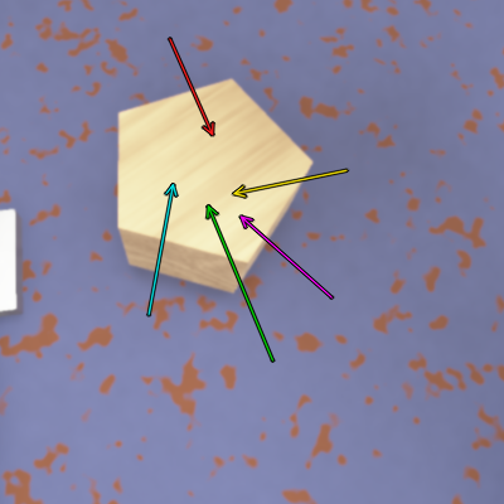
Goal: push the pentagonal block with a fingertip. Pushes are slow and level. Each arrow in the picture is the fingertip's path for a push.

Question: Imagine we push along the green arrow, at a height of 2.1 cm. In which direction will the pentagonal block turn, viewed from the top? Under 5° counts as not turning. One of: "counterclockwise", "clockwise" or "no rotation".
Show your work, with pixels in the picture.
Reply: The push goes from [272, 360] to [208, 206].
In the picture, it goes mostly up.
The center of mass is at [202, 191].
The push's line passes through the center of mass.
Pushing up, through the center of mass, slides it with almost no turn.
Answer: no rotation
